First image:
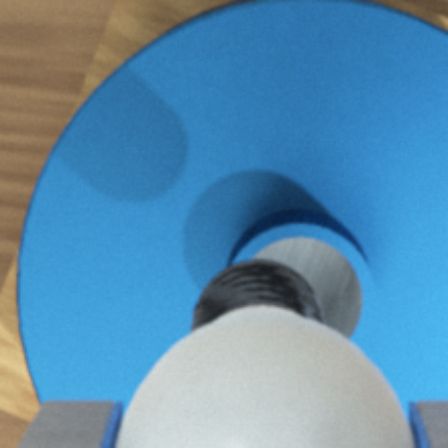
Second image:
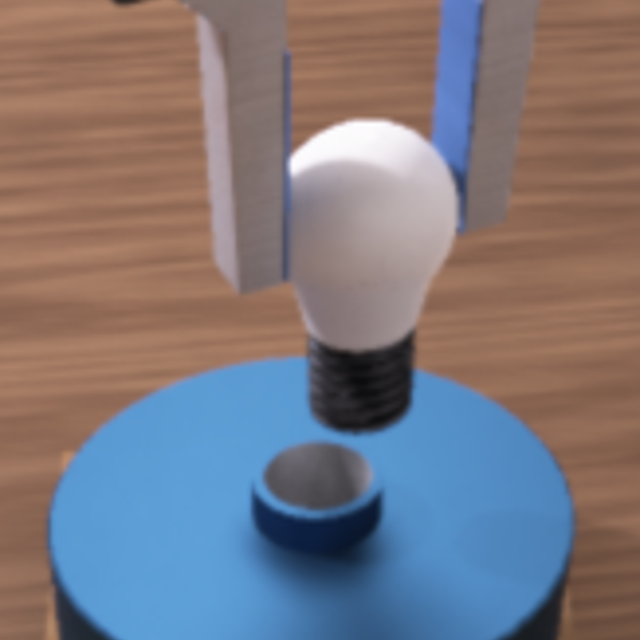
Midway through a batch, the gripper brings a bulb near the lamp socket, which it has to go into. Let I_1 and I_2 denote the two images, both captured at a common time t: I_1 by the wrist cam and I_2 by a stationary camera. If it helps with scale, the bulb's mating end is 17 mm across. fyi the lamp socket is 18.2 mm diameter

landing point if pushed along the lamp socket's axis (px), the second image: (356, 475)
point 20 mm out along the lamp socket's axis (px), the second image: (320, 379)
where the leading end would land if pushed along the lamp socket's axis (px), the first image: (258, 281)
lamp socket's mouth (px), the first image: (299, 300)
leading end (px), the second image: (360, 405)
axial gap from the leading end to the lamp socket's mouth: 0.0148 m
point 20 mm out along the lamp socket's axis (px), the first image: (305, 360)
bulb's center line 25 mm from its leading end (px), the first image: (262, 419)
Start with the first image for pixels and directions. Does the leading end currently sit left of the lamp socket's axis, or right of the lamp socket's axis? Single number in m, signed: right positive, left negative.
-0.0057
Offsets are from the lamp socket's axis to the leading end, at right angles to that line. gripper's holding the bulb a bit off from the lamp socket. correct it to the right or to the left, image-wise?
to the right
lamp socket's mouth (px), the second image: (317, 475)
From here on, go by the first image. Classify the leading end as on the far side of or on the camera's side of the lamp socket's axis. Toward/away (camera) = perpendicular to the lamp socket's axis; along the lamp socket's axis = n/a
camera's side
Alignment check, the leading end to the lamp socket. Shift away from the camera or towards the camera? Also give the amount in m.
away, 0.0030 m
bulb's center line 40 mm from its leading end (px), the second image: (362, 187)
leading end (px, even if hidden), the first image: (257, 321)
